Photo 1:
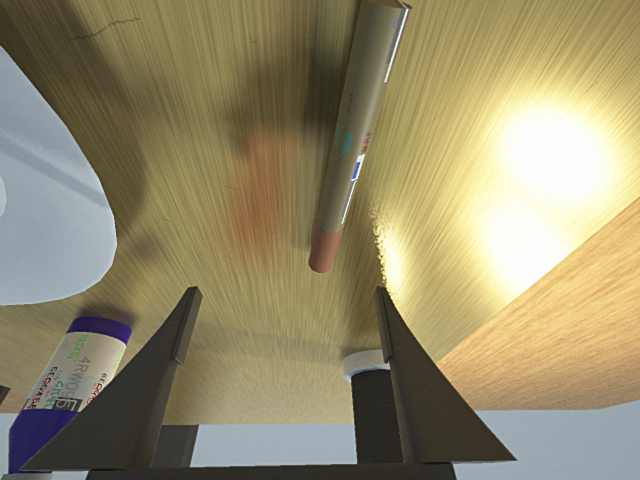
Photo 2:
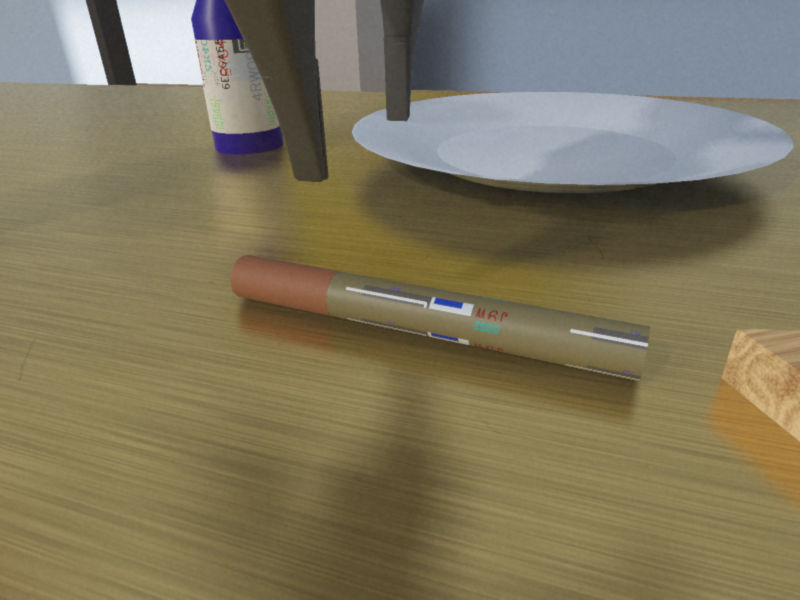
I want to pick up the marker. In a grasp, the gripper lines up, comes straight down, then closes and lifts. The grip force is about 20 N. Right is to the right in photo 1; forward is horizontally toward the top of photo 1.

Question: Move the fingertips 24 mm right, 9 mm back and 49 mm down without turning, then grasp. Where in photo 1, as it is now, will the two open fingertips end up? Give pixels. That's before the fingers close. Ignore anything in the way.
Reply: (268, 224) and (401, 225)

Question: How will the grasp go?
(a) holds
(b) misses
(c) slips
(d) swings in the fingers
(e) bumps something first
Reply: a

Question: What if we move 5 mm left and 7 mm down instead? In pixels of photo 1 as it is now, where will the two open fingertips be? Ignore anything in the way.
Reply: (194, 277) and (362, 278)

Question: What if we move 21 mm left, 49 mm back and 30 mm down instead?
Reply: (203, 288) and (325, 288)

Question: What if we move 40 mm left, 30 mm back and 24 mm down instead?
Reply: (159, 281) and (295, 281)
